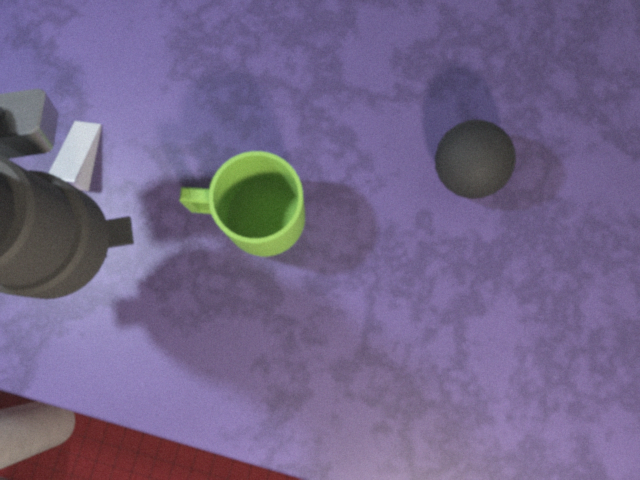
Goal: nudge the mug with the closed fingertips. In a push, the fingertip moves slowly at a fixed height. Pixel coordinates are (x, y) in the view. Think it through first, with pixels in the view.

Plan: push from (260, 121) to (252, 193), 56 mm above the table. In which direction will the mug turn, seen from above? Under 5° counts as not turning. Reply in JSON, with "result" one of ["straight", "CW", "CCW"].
Center of mass: (254, 208)
Looking along the push, its line passes 1 mm right of the center of mass.
That leaves almost no lever to turn it.
Answer: {"result": "straight"}
